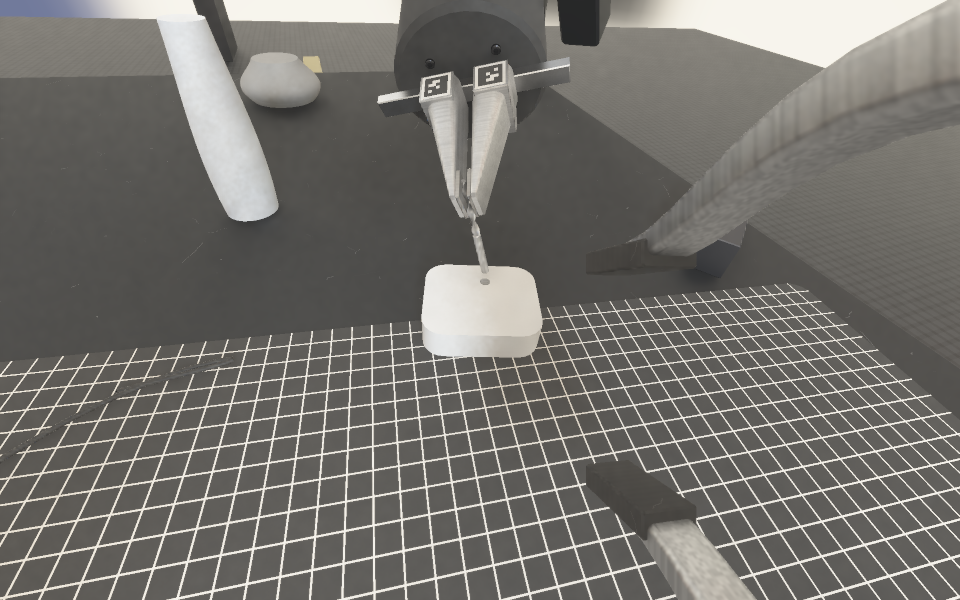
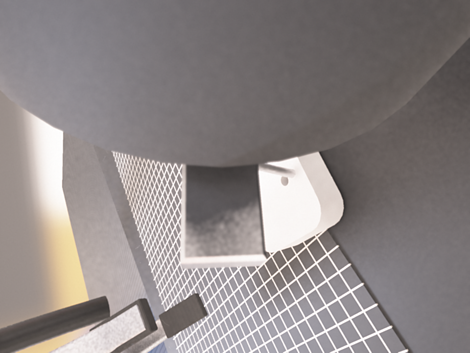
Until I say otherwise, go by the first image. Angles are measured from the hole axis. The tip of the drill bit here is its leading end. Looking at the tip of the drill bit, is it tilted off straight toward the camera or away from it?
Toward

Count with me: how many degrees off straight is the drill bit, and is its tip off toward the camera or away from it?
2 degrees, toward the camera.

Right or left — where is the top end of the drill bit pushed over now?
It is pushed over to the left.

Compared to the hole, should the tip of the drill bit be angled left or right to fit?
Left.

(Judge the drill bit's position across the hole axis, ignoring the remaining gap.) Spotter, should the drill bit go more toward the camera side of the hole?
Yes

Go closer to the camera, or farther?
Closer.
